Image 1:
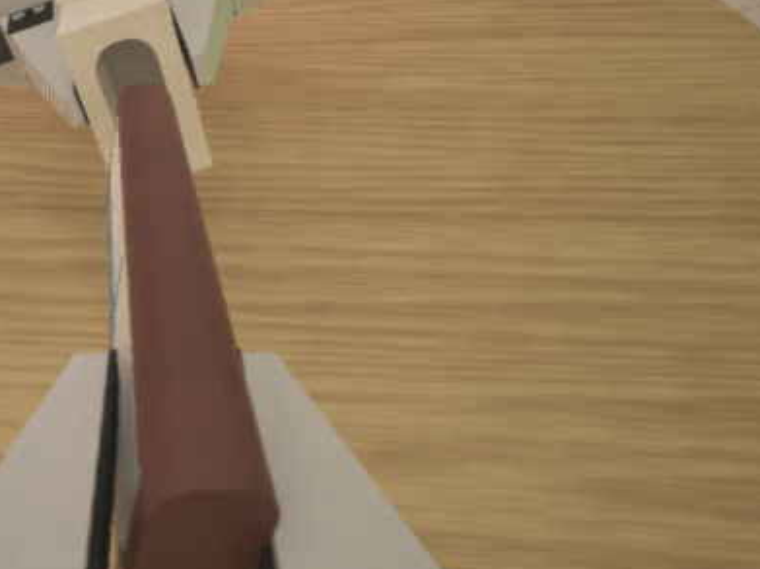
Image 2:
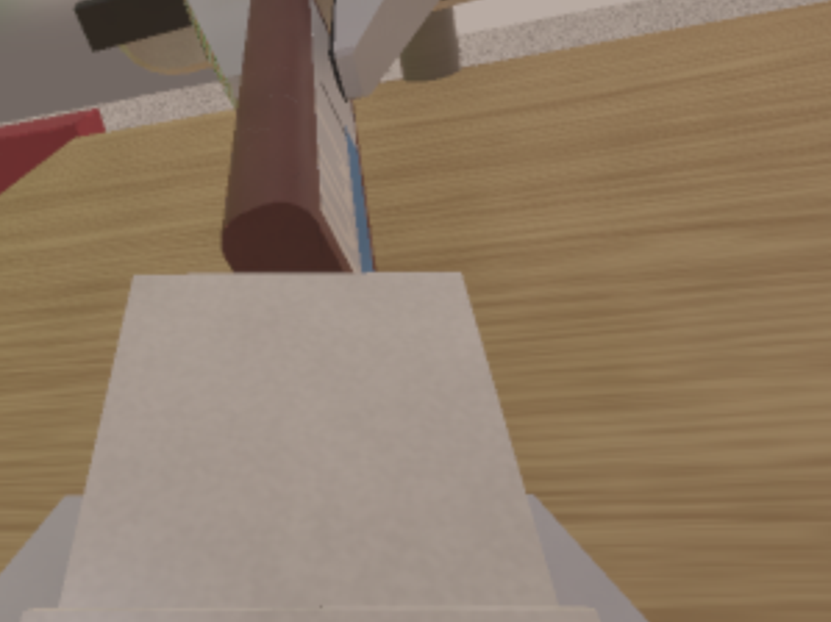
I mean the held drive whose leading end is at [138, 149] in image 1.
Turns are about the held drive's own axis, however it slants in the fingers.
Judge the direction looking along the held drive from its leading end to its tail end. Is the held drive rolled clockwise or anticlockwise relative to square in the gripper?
Anticlockwise
